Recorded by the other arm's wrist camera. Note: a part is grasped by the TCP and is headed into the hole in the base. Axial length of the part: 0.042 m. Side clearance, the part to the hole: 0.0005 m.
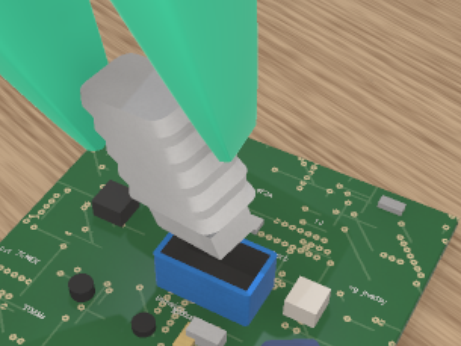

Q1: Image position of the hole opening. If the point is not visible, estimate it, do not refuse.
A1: (215, 253)
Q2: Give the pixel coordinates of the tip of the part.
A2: (206, 228)
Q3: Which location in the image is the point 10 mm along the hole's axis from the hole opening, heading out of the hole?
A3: (215, 227)
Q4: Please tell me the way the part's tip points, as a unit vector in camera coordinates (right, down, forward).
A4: [0.33, 0.66, 0.68]
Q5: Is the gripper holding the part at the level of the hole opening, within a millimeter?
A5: no
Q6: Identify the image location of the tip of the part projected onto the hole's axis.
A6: (215, 226)
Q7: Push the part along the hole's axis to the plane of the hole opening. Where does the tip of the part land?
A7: (206, 255)
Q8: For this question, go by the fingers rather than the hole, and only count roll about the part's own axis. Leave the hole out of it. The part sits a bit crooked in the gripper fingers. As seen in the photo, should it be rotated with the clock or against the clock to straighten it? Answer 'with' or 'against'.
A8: against
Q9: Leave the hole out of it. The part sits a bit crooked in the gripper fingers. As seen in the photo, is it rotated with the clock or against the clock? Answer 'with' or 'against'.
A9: with
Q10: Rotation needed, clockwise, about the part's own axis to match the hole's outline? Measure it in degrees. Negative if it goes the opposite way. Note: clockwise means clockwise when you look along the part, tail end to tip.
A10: -16.7
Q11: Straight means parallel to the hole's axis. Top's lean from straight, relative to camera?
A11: 7.0° away from the camera.
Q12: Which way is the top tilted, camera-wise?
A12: Away from the camera.
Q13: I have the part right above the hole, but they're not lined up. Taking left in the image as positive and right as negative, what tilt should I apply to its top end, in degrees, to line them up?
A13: -18.8°
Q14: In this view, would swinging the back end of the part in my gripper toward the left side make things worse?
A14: Yes
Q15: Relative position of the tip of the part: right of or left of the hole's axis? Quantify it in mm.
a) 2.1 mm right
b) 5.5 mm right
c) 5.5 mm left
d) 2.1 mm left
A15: d
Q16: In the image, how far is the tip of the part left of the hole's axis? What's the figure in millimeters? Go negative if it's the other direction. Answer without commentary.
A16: 2.1
